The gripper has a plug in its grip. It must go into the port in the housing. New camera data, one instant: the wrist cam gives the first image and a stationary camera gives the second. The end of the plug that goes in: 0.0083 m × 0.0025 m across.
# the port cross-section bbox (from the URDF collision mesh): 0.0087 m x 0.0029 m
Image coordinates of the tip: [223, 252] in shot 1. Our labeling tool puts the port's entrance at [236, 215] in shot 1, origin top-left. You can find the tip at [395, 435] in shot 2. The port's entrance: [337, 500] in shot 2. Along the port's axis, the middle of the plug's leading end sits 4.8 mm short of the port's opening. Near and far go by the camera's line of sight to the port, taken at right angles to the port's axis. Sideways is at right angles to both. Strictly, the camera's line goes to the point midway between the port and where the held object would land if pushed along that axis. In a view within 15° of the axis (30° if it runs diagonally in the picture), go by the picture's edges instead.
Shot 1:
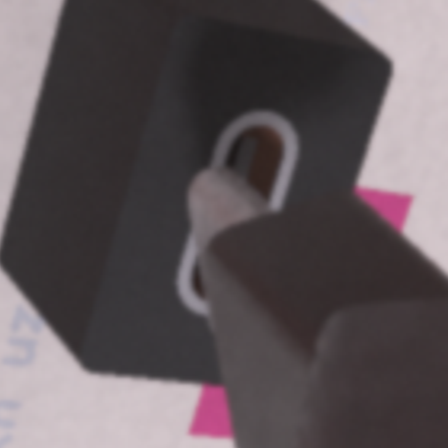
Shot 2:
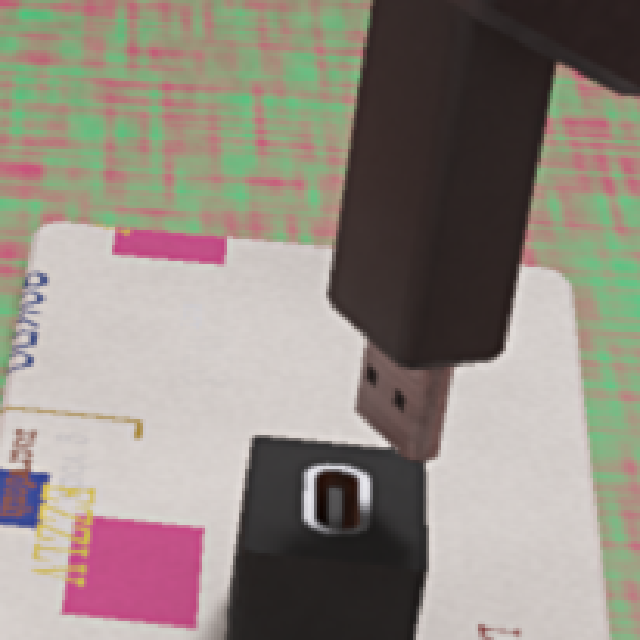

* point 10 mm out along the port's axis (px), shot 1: [335, 312]
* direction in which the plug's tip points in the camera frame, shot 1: [-0.50, -0.54, 0.68]
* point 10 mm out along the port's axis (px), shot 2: [360, 353]
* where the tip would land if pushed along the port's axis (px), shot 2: [384, 504]
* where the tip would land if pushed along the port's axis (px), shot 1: [179, 207]
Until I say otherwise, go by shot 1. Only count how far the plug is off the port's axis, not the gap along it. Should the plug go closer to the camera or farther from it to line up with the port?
Farther
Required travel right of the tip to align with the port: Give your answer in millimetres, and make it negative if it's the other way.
1.6
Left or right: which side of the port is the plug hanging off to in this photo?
left
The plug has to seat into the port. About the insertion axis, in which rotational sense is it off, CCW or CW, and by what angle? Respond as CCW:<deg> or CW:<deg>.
CCW:27
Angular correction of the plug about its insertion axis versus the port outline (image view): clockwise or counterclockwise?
clockwise
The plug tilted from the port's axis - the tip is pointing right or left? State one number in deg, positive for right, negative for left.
0
